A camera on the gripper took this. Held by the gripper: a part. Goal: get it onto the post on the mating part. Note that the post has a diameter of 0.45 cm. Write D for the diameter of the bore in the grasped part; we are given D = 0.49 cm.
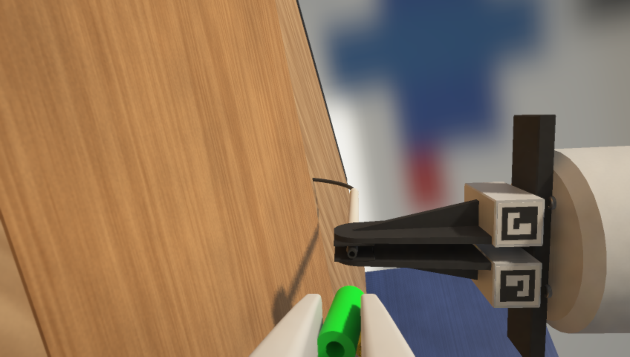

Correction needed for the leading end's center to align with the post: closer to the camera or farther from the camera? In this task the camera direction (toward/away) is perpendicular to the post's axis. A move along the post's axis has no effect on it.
closer
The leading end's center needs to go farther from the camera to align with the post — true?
no
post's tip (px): (352, 254)
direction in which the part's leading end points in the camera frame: [0.23, -0.16, 0.96]
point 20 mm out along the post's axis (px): (351, 275)
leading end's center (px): (350, 300)
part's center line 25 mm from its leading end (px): (336, 345)
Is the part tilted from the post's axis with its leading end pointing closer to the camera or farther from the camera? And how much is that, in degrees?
0.0°
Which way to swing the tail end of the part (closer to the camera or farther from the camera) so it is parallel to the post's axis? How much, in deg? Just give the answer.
0.0°
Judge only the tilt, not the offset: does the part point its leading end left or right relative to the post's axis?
right
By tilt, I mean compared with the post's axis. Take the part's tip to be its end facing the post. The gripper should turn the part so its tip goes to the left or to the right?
So the tip goes to the left.
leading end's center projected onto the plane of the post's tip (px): (351, 268)
